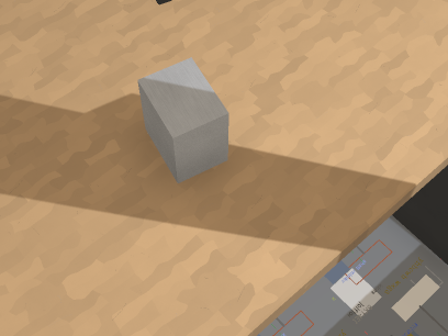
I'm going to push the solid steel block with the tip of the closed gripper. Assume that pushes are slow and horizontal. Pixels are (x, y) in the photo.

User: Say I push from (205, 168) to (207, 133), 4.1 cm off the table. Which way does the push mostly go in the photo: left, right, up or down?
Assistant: up

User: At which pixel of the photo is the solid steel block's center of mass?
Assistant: (184, 121)

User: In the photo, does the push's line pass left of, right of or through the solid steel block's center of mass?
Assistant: Right of it

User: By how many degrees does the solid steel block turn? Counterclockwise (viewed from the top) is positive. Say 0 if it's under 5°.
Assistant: 11
